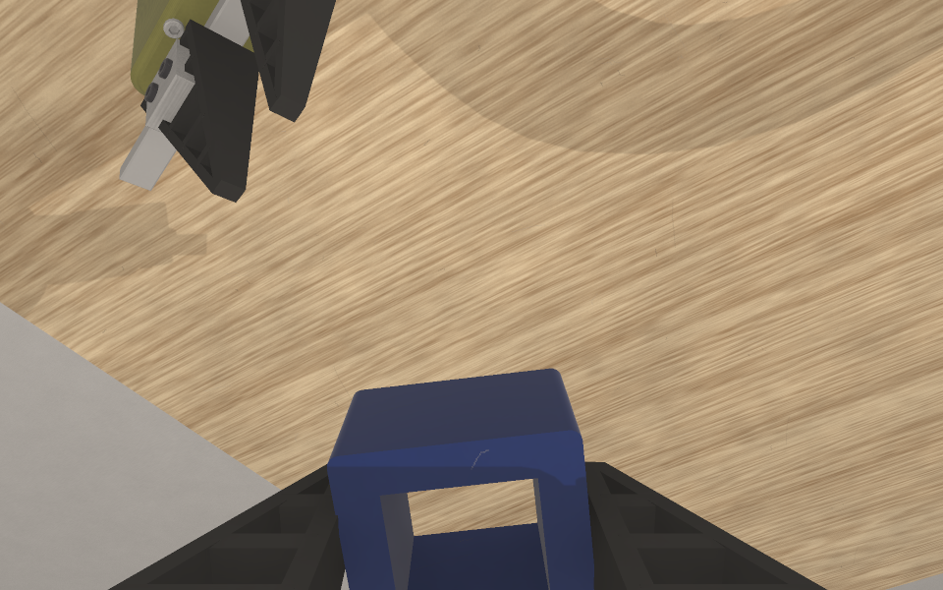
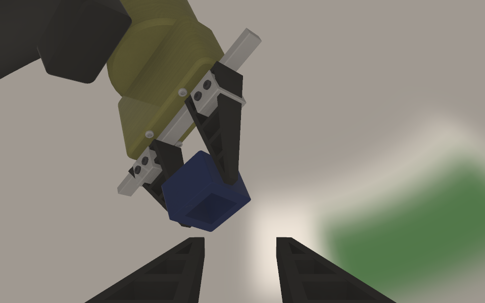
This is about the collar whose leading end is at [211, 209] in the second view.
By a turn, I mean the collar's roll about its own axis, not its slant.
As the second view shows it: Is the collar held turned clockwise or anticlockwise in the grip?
clockwise
